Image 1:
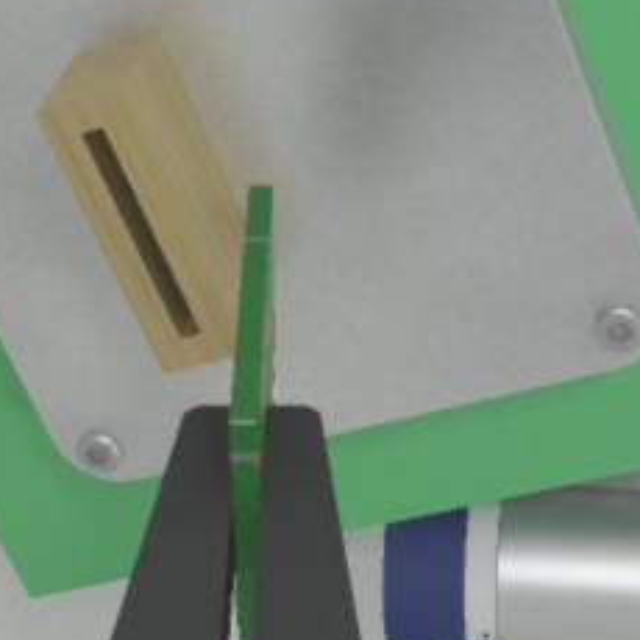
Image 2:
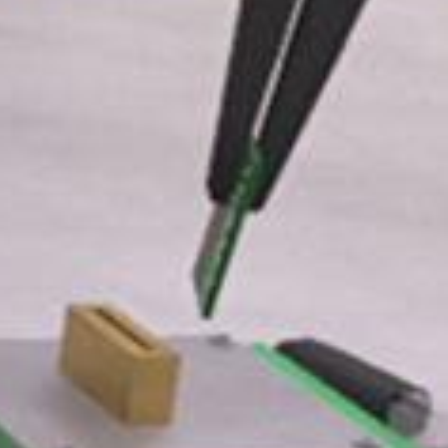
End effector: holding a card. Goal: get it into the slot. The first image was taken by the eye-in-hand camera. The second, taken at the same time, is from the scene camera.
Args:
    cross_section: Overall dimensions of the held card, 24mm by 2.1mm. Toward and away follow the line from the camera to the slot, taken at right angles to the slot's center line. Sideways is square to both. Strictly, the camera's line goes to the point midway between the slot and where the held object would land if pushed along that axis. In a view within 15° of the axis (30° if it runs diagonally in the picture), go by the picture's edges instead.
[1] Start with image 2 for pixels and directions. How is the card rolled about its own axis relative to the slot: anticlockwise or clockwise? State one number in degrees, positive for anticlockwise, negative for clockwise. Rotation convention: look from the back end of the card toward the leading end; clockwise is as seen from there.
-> -22

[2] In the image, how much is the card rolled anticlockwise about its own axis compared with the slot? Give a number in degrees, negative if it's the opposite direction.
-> -22

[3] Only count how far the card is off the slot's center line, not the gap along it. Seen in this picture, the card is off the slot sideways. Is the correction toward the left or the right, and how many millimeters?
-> Toward the left, 13.7 mm

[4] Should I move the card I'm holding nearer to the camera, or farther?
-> I should move it nearer.

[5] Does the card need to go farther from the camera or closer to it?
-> Closer to the camera, by 1.5 mm.

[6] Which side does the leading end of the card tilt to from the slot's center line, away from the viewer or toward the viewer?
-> Away

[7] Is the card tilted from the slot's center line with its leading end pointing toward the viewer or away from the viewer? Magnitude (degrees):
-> Away, 3°

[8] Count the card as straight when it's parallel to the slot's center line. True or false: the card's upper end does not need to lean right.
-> true

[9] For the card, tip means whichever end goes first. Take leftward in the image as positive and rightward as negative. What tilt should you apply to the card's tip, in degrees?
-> -10°

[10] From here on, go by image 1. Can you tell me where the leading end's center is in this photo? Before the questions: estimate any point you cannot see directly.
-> x=263, y=292

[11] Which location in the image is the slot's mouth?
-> x=142, y=235

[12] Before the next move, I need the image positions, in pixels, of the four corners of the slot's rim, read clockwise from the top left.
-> x=80, y=134, x=103, y=127, x=202, y=333, x=180, y=339

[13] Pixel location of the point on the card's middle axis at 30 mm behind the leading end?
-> x=248, y=524

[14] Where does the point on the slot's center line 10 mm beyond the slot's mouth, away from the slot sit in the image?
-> x=114, y=290

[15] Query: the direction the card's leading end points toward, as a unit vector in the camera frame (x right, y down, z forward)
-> [0.00, -0.46, 0.89]

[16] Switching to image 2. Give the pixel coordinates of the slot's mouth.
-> x=122, y=329

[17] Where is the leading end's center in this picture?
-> x=200, y=297

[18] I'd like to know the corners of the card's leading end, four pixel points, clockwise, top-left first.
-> x=191, y=274, x=201, y=276, x=210, y=321, x=199, y=318

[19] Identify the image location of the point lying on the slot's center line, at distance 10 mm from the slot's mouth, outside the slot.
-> x=129, y=279

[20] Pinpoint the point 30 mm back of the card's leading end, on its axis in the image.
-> x=249, y=153

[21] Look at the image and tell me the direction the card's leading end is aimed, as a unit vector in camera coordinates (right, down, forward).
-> [-0.30, 0.92, 0.27]

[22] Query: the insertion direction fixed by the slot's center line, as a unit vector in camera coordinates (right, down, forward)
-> [-0.14, 0.96, 0.23]

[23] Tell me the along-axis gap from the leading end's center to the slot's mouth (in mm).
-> 7.9 mm

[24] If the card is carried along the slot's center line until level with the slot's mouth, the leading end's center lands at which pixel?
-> x=194, y=336

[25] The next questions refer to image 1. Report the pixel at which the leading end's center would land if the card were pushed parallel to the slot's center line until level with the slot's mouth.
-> x=279, y=248

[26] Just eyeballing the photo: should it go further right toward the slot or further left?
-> It should go further left.

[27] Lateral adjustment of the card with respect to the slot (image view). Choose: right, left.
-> Left
